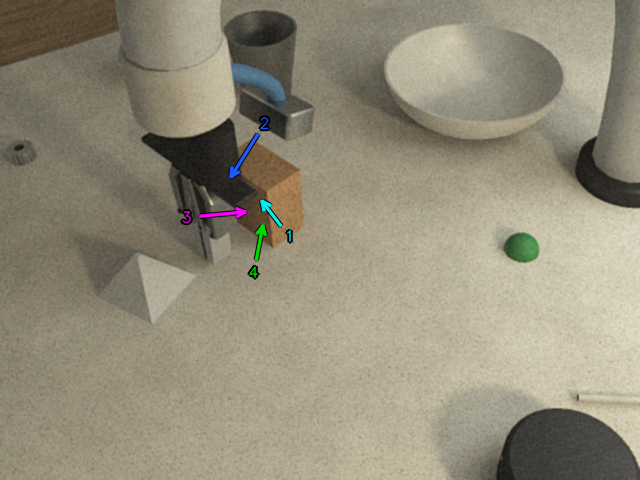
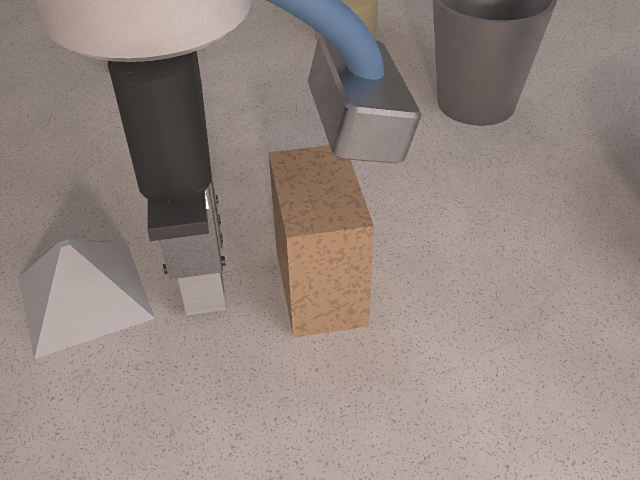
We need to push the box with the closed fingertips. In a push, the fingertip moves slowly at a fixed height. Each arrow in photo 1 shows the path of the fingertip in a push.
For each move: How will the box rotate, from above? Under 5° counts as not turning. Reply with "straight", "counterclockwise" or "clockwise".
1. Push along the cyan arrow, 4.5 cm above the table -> clockwise
